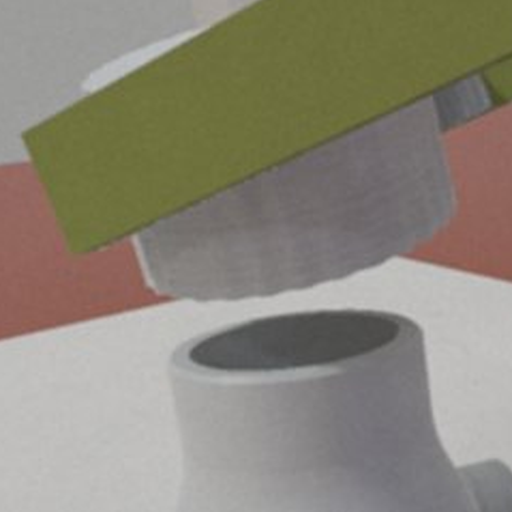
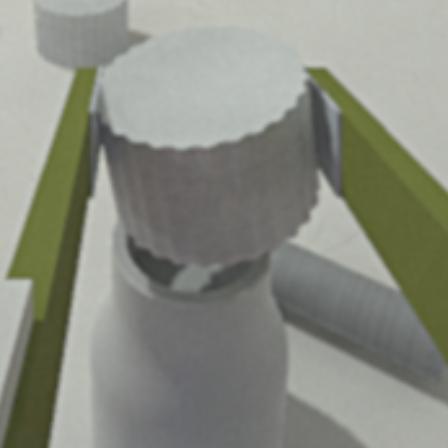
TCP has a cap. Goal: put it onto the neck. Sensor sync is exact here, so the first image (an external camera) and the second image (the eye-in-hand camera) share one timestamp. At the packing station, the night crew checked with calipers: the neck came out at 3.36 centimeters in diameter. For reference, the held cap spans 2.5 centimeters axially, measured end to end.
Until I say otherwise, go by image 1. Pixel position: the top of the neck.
(295, 340)
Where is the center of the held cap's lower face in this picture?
(302, 237)
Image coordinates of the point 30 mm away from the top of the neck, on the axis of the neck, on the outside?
(261, 106)
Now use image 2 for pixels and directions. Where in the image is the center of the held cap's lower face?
(216, 186)
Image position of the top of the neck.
(191, 237)
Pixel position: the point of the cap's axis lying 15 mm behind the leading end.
(205, 123)
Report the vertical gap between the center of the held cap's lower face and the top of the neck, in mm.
12.5
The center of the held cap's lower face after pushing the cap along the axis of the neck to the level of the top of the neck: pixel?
(214, 235)
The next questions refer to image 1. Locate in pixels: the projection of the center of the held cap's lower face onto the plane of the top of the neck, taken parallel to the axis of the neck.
(315, 330)
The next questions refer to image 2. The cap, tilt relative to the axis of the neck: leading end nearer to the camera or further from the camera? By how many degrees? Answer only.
1 deg nearer
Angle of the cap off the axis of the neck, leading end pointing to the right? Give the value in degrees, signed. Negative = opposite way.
10
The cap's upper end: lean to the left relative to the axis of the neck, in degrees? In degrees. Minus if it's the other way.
10
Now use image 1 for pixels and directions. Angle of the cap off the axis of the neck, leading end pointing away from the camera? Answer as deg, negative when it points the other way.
6
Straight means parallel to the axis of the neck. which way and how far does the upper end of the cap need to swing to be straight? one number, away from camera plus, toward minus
+6°
